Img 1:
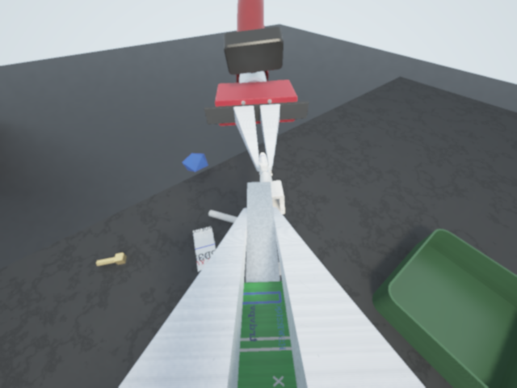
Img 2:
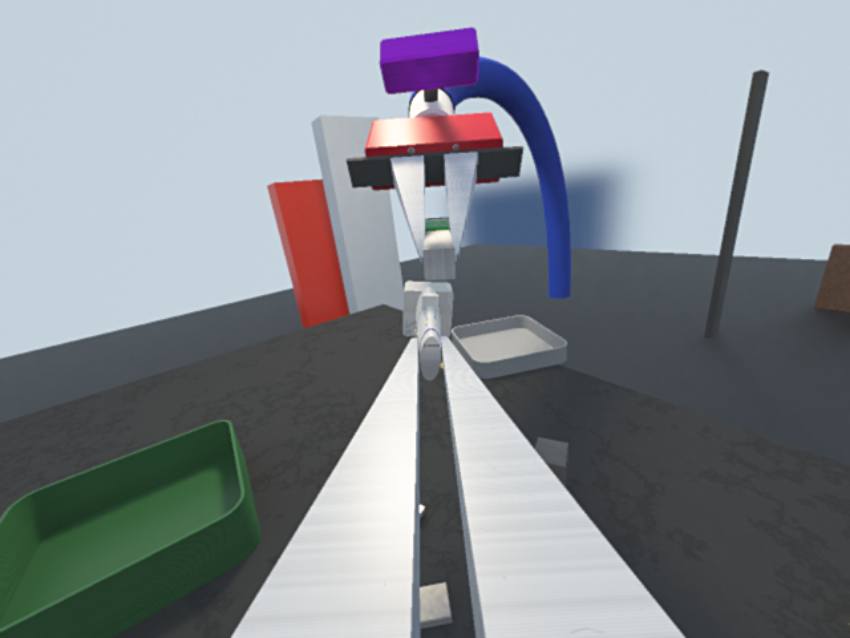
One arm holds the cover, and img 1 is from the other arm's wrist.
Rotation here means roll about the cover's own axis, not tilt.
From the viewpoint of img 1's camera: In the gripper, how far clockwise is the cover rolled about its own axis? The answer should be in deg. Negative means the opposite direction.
-6

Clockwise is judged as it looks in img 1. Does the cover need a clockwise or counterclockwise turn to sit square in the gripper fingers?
clockwise

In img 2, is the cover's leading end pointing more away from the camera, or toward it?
away
